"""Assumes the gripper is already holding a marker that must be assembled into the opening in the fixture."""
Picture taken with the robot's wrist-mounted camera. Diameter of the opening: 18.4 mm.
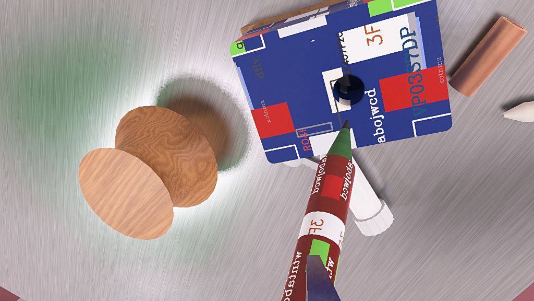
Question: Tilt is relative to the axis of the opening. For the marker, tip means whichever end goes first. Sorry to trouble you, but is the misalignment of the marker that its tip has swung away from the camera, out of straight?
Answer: No
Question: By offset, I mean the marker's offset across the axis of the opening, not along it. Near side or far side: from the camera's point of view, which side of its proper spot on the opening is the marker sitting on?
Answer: Far side
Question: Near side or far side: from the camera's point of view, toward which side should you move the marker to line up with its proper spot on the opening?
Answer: Near side
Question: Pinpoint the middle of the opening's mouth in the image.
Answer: (348, 91)
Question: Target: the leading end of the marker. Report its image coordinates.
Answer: (347, 121)
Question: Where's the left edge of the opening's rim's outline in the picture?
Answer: (332, 91)
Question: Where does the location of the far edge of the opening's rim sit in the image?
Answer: (348, 106)
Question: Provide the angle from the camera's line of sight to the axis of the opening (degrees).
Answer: 18 degrees
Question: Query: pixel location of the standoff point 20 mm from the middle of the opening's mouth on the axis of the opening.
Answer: (348, 102)
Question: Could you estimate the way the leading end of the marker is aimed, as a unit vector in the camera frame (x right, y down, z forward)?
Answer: [0.29, -0.68, 0.67]
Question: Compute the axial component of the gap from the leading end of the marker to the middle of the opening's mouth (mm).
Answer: 35.0 mm
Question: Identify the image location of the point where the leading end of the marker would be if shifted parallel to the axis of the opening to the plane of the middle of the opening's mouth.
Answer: (348, 98)
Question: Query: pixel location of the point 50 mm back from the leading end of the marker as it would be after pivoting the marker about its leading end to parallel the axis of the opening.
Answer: (346, 169)
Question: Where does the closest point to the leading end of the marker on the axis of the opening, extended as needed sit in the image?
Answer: (348, 113)
